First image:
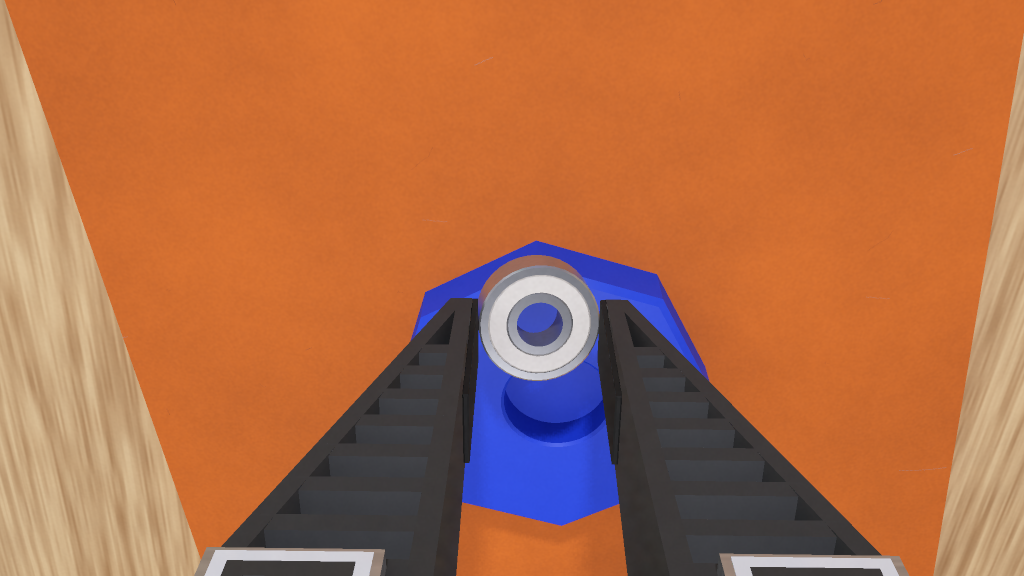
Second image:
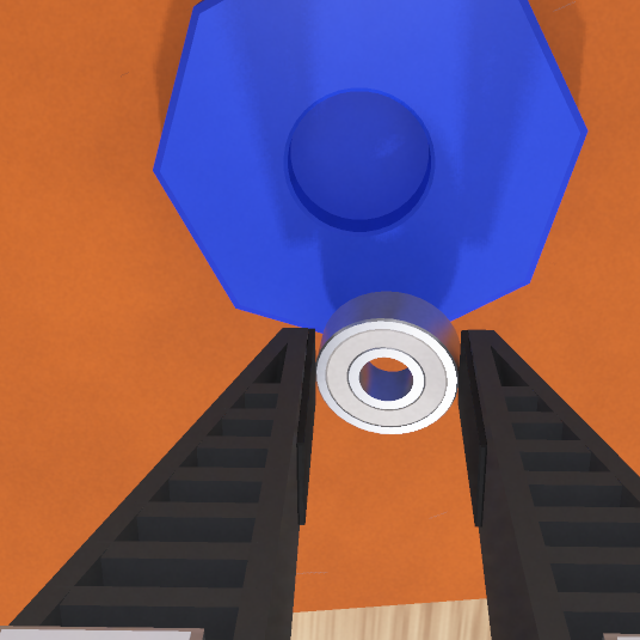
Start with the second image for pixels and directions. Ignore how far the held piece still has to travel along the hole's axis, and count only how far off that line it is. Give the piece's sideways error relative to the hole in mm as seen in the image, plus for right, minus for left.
+4 mm

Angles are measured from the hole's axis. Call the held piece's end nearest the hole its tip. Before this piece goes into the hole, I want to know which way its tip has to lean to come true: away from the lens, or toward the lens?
Away from the lens

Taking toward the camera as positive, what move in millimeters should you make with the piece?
26 mm

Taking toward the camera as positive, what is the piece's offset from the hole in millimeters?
-26 mm

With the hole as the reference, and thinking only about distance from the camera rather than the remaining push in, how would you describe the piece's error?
Further from the camera than the target

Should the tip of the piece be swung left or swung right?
It should be swung left.

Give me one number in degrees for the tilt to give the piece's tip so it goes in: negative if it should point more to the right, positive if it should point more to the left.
+6°

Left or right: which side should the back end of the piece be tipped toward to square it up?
Right
